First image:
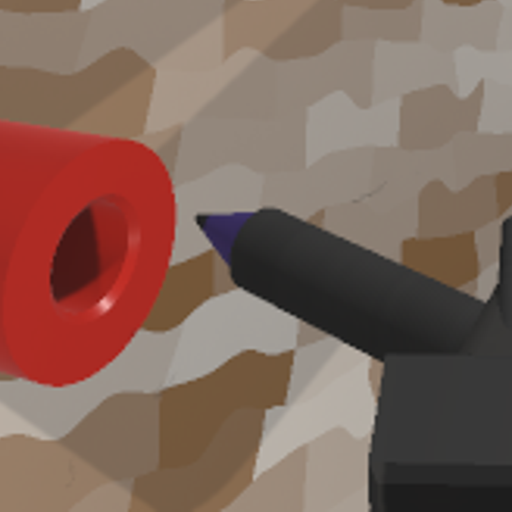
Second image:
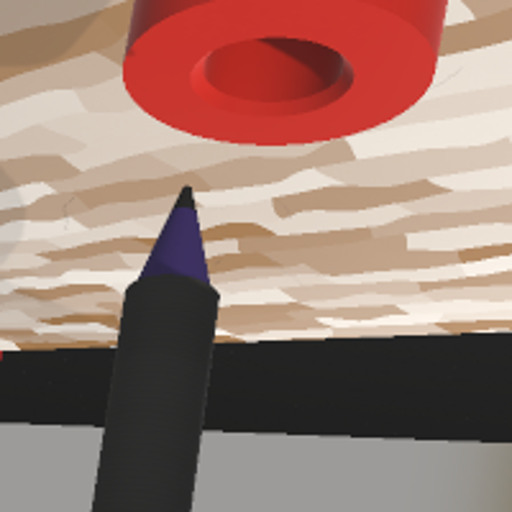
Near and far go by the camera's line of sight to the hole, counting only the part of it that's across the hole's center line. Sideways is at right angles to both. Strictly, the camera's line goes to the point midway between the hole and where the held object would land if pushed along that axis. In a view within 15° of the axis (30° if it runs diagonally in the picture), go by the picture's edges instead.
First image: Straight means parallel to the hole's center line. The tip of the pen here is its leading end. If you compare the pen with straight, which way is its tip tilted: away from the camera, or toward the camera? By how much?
Away from the camera, 5 degrees

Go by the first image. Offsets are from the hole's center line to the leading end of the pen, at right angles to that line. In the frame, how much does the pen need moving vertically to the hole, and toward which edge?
5.6 mm, toward the bottom edge

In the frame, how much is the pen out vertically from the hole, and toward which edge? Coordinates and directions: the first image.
5.6 mm, toward the top edge

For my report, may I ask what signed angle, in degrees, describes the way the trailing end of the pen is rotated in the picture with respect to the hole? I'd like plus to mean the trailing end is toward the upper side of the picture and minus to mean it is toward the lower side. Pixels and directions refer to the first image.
-9°

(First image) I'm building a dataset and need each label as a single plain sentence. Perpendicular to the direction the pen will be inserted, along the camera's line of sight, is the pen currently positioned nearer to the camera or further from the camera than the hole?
It is positioned further from the camera.
